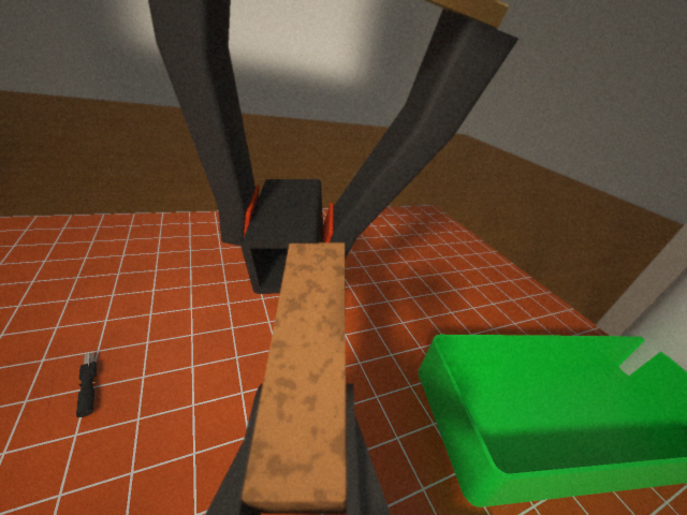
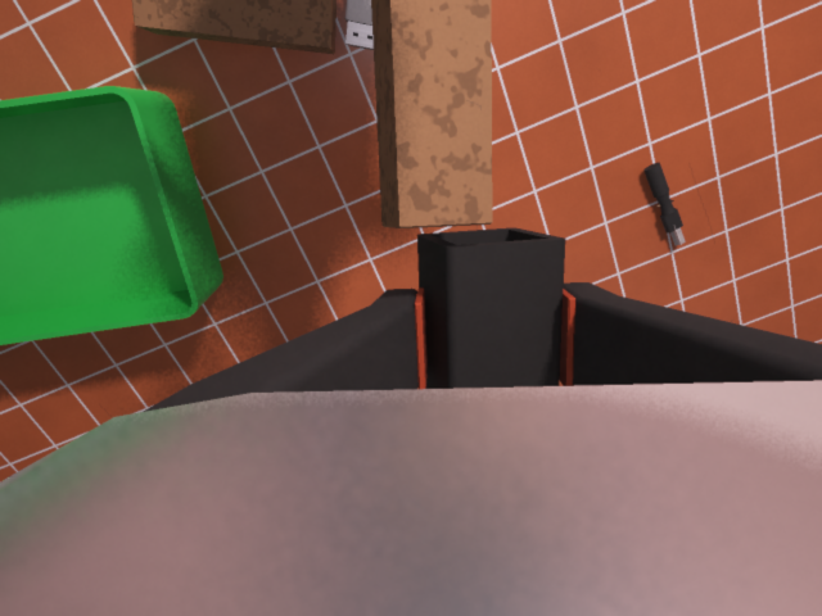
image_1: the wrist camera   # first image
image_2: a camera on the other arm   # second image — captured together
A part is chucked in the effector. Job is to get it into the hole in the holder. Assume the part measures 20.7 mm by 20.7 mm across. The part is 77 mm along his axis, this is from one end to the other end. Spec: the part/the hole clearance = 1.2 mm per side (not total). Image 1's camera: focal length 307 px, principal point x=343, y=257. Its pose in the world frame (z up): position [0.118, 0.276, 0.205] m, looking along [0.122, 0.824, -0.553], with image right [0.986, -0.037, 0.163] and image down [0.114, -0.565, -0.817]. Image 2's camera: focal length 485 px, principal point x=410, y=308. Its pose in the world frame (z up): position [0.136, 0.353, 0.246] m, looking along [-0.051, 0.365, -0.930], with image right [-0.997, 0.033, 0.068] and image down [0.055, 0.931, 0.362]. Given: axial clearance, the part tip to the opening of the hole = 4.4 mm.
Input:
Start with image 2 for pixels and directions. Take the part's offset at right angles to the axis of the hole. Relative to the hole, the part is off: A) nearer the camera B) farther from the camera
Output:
A

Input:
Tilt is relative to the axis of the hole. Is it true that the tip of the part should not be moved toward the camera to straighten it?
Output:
Yes

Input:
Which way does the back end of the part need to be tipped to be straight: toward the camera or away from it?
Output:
The back end needs to be tipped toward the camera.

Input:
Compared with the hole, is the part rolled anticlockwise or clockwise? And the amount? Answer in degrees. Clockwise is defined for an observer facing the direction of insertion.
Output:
0.8° anticlockwise

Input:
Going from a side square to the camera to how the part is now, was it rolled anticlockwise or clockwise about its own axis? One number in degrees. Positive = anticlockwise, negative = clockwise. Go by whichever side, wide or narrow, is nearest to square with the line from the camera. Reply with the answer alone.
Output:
+16.3

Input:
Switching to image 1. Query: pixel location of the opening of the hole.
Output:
x=282, y=269

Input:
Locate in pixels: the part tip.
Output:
x=318, y=261

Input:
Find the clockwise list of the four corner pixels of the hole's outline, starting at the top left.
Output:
x=250, y=248, x=307, y=248, x=311, y=287, x=260, y=288

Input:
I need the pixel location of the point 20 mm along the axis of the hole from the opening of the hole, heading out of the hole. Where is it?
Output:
x=275, y=305

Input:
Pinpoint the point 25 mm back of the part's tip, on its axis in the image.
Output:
x=314, y=313

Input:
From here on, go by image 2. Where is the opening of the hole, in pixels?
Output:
x=485, y=236

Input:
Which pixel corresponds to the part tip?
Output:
x=433, y=225

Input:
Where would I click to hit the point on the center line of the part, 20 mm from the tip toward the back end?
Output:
x=431, y=136

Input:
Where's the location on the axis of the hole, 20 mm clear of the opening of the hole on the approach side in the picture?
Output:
x=485, y=155

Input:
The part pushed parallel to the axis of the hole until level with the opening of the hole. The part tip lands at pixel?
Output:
x=434, y=244

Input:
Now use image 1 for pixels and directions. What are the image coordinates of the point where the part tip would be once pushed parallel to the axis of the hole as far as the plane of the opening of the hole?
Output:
x=319, y=254

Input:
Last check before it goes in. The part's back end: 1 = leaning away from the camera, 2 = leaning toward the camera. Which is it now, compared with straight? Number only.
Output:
1

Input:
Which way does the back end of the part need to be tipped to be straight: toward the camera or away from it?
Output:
The back end needs to be tipped toward the camera.
